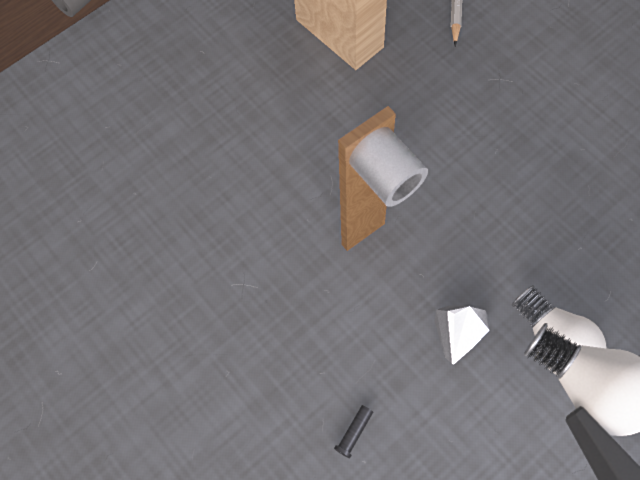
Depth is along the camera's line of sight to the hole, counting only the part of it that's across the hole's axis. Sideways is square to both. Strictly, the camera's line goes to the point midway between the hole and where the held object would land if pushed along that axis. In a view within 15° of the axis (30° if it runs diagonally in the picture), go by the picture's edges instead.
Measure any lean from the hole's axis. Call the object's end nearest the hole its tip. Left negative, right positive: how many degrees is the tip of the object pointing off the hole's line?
-15°
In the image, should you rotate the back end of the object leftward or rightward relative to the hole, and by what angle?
Leftward, 15°
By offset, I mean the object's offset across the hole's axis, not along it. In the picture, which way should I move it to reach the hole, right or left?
right
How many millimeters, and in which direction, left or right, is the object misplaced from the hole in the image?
3.0 mm, left
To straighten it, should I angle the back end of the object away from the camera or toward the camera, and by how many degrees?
Toward the camera, 7 degrees
